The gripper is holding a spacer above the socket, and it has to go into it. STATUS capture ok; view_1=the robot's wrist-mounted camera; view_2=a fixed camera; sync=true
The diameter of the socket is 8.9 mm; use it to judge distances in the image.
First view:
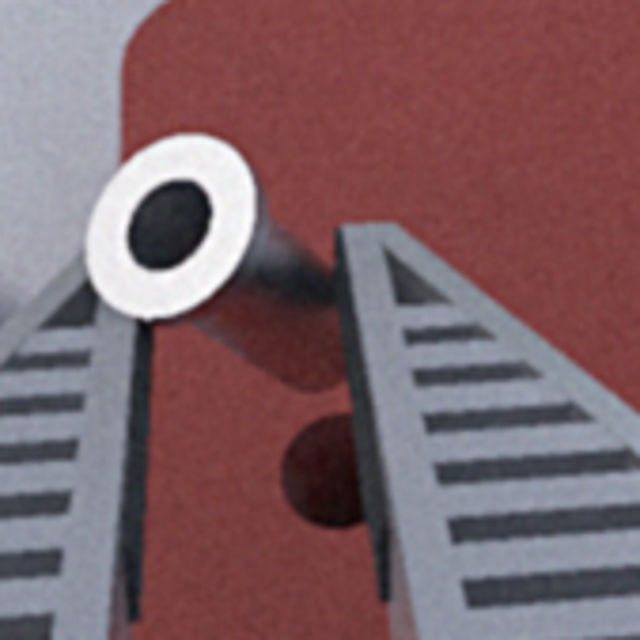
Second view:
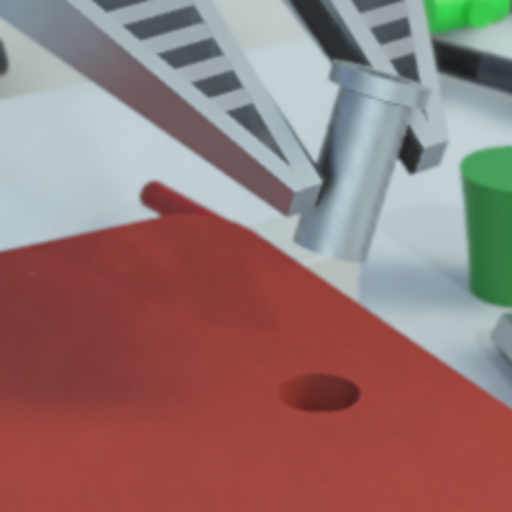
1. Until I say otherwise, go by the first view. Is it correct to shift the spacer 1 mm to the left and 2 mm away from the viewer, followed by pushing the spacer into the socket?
Not yet. That move goes the wrong way. Tilt the spacer's rear end 21.1° to the right, pivoting on its bottom. Shift the spacer 1 mm to the left and 2 mm toward the viewer. Then guide it straight in.
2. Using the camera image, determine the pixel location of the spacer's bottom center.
[319, 334]
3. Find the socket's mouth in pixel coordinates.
[340, 470]
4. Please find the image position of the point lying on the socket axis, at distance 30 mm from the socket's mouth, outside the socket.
[290, 263]
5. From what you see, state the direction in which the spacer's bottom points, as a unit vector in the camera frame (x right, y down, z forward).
[0.41, 0.49, 0.76]
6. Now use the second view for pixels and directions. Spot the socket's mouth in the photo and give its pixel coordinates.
[319, 392]
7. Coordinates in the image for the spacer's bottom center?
[329, 250]
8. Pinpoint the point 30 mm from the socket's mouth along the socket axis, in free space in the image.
[327, 130]
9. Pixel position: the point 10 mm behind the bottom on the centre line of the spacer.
[357, 158]
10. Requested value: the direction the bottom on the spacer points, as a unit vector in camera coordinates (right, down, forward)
[-0.29, 0.95, 0.07]
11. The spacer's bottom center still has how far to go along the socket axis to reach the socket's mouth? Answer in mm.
17 mm
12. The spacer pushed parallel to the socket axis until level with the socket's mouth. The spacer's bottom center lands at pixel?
[324, 401]
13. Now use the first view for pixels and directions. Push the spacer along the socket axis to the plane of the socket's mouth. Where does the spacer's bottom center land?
[344, 445]
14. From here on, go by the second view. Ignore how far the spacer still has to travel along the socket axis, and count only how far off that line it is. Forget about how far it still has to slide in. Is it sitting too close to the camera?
Yes
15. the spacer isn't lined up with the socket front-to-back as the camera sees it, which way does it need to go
back, away from the camera
